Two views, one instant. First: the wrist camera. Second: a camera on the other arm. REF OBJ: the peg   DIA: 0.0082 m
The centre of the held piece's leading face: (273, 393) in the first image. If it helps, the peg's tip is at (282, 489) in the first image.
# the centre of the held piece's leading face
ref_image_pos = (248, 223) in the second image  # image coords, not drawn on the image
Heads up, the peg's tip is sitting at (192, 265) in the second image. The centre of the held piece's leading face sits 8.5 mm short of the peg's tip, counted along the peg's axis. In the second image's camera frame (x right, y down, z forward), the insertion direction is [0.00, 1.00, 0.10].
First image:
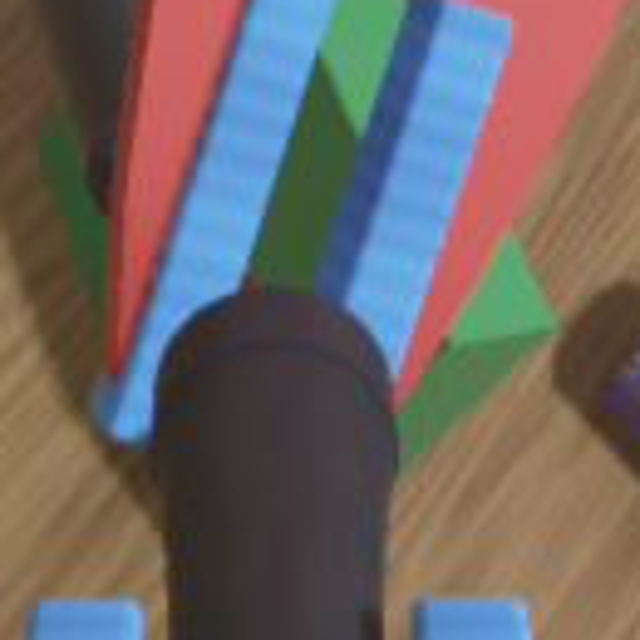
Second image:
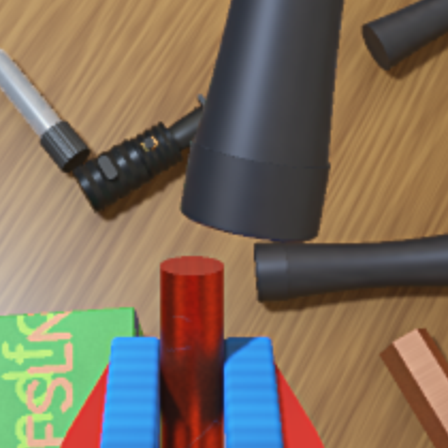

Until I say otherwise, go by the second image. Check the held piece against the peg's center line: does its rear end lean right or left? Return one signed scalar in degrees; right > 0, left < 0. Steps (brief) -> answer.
Leading end at (248, 223)
20 mm back along its center line: (277, 57)
If it were straight, that would be at (249, 56)
The difference has a component of 29.0 px right
At about 8.51 px/mm, that's 29.0 / 8.51 = 3.4 mm
Its rear end leans asin(3.4 / 20) = 10° that way, so its leading end points left
Final answer: 10

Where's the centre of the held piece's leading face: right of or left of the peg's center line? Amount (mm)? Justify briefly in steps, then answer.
Leading end at (248, 223), peg at (192, 265)
Gap along the axis ≈ 8.5 mm
Pushed straight on, it lands at (248, 293)
Its miss has a component of 56.2 px right
Scale that way ≈ 8.1 px/mm
Offset = 56.2 / 8.1 = 6.9 mm
Final answer: Right, 6.9 mm

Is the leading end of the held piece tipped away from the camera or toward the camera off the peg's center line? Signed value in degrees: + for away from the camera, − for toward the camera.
-4

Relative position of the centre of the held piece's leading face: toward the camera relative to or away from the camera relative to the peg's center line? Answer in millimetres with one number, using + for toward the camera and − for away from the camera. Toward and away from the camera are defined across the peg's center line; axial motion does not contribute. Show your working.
The second image: leading end at (248, 223), peg at (192, 265)
The first image: leading end at (273, 393), peg at (282, 489)
Let g be the gap along the axis, d the offset away from the second image's camera, and s the offset to the right in the second image
s ≈ 6.9 mm
In the second image it looks 4.9 mm out along the axis: 0.95 g + 0.3 d - 0.01 s = 4.9
In the first image it looks 1.8 mm across the axis (right is positive): -0.66 d - 0.75 s = 1.8
Solving: g = 8.6 mm, d = -10.6 mm
Final answer: 10.6

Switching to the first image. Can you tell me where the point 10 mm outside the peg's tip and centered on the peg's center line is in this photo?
(309, 561)

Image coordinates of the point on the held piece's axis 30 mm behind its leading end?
(275, 633)

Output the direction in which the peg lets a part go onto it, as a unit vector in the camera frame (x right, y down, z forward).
[-0.16, -0.28, 0.95]

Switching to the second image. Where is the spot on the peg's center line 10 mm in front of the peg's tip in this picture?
(192, 188)

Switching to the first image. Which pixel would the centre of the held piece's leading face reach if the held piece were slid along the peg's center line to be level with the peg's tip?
(250, 338)
